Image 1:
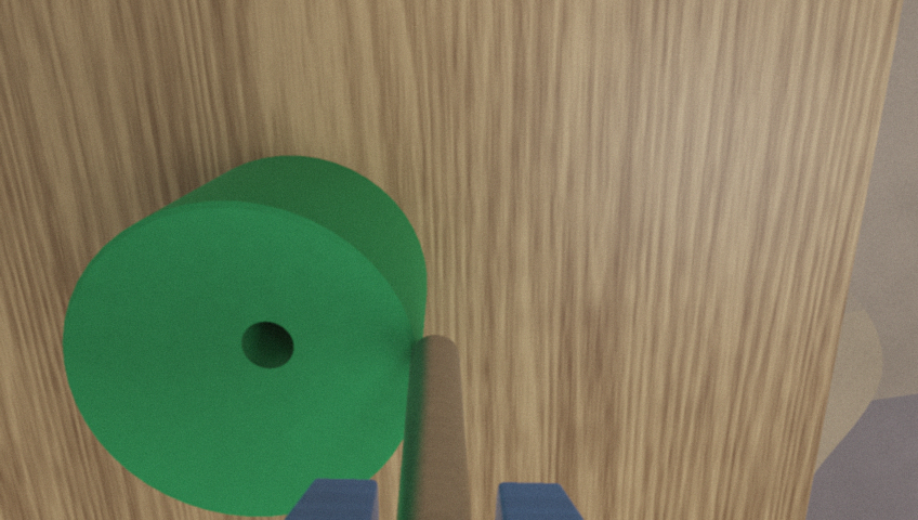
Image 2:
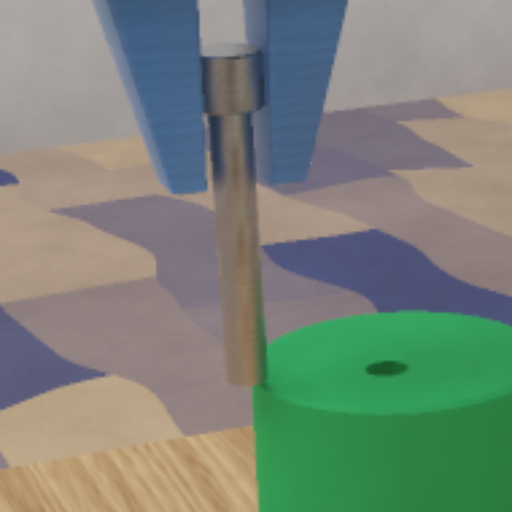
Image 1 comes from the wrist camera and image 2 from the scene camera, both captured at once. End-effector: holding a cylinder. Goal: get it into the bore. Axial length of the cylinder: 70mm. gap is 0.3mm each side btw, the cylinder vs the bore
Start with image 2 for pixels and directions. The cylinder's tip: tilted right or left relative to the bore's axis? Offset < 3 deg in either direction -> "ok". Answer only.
ok
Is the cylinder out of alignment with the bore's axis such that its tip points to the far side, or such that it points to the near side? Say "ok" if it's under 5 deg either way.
ok
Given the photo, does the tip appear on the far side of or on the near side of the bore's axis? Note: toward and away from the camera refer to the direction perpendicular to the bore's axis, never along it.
near side
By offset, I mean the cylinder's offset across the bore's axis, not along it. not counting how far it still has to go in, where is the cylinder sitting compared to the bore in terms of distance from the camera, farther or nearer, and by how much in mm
nearer, 7 mm
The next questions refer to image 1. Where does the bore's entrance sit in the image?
(267, 345)
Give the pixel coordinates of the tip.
(435, 356)
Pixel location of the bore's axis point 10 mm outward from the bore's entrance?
(251, 372)
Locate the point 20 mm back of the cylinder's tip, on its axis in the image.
(434, 418)
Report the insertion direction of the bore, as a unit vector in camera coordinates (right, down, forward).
[-0.02, -0.32, 0.95]
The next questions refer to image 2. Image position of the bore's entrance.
(386, 368)
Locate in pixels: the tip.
(247, 378)
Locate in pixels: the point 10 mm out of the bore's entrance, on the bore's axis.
(385, 324)
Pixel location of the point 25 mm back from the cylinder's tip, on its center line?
(239, 265)
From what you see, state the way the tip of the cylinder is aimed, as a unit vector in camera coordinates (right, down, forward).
[-0.01, 0.95, 0.30]
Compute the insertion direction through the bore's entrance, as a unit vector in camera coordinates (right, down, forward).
[-0.02, 0.96, 0.29]
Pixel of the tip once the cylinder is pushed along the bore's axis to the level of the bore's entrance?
(248, 387)
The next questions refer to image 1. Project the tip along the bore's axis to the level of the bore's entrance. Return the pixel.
(435, 351)
